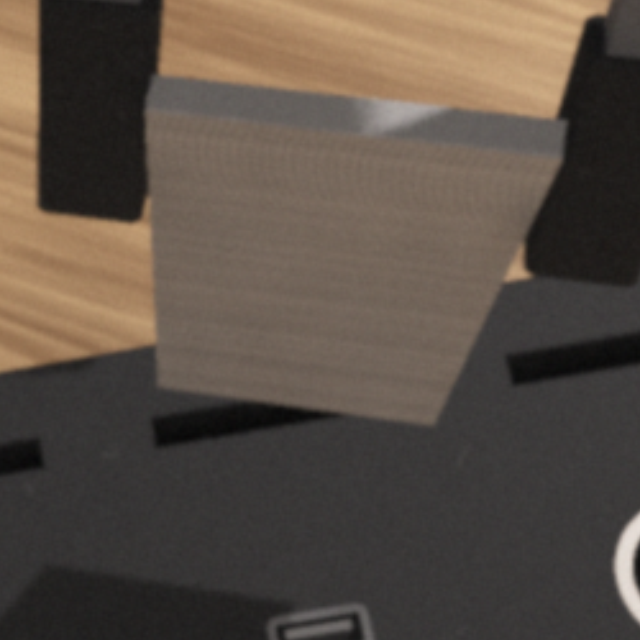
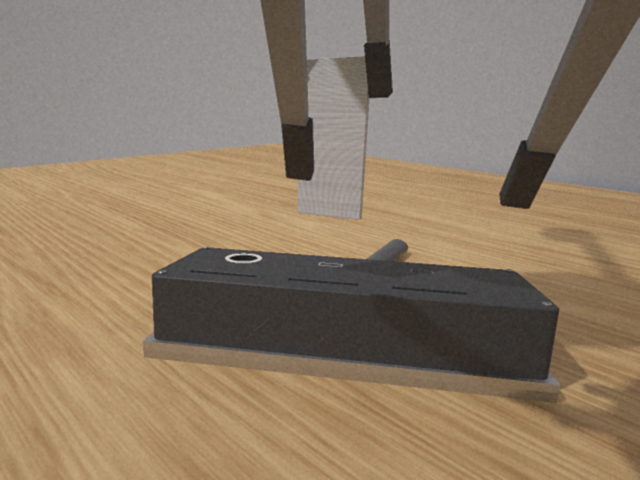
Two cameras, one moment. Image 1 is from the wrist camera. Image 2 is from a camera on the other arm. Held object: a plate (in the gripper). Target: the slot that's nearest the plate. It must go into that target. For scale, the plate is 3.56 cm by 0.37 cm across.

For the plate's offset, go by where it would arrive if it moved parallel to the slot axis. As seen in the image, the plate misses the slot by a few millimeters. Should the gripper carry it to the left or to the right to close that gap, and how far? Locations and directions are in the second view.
To the left, 1.3 mm
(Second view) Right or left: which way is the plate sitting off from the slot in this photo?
right
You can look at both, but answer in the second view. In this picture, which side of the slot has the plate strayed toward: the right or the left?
It has strayed toward the right.
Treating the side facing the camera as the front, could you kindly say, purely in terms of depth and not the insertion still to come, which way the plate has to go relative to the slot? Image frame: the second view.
Toward the front
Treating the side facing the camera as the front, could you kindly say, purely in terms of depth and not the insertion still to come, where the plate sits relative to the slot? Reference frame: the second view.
Behind it
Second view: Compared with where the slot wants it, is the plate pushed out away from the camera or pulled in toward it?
Pushed out
